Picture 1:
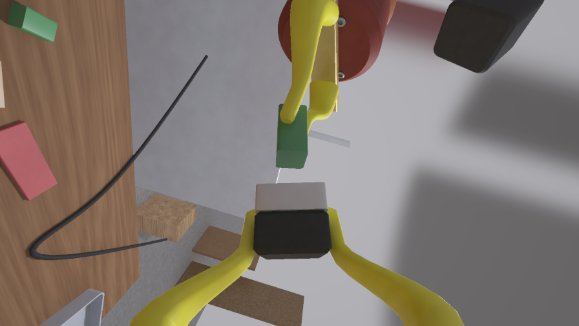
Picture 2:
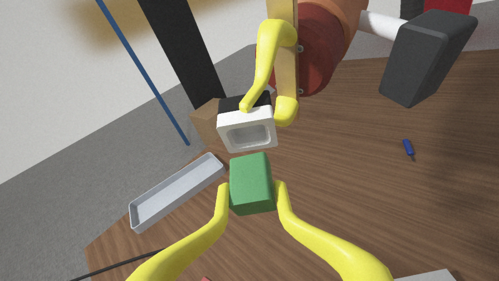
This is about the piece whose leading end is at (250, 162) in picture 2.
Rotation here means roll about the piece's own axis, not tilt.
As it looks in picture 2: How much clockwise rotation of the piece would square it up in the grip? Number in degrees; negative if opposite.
+16
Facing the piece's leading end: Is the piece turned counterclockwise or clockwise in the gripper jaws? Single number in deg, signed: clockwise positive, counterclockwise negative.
+16
